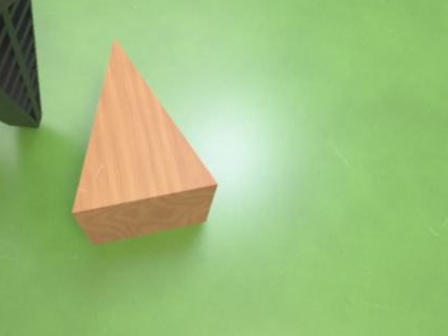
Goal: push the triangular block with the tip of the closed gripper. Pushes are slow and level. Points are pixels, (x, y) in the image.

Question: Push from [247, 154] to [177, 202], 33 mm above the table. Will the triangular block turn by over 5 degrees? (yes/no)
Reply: yes
